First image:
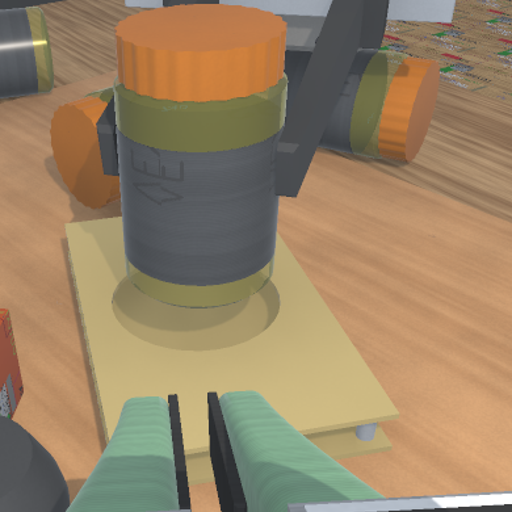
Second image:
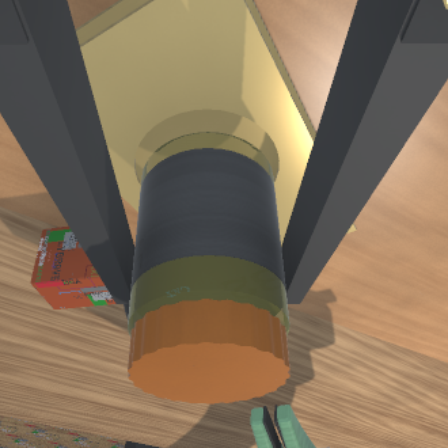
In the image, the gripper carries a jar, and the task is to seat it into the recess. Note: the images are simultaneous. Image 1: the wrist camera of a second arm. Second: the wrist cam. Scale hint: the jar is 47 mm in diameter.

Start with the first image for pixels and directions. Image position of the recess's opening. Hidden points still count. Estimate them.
[195, 298]
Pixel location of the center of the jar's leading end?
[199, 269]
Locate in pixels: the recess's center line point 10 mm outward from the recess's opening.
[195, 272]
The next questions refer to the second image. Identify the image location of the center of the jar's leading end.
[207, 180]
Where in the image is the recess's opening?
[206, 170]
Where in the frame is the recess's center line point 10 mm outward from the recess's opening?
[206, 189]
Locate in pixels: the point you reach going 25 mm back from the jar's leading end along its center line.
[207, 235]
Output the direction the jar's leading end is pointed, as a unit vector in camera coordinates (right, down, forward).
[0.00, -0.84, 0.54]
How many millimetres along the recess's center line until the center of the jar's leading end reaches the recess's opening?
9 mm
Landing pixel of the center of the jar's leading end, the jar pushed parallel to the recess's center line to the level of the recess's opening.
[207, 163]
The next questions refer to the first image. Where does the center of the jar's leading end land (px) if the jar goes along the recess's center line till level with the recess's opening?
[199, 292]
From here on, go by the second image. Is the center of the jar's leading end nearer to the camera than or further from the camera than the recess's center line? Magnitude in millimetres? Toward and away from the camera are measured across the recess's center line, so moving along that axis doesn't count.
4 mm nearer
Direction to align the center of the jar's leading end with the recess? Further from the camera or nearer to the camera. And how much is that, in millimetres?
4 mm further
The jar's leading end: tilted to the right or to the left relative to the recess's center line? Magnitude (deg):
0°
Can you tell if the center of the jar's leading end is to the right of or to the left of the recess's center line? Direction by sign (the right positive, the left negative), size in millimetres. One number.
0
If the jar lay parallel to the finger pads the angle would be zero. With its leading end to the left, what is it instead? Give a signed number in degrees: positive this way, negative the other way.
0
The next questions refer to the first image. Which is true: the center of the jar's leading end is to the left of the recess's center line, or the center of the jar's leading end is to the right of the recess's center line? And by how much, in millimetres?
1 mm right
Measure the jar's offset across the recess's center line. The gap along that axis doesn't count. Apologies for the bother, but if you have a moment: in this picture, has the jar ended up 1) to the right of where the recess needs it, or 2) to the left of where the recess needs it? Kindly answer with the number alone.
1
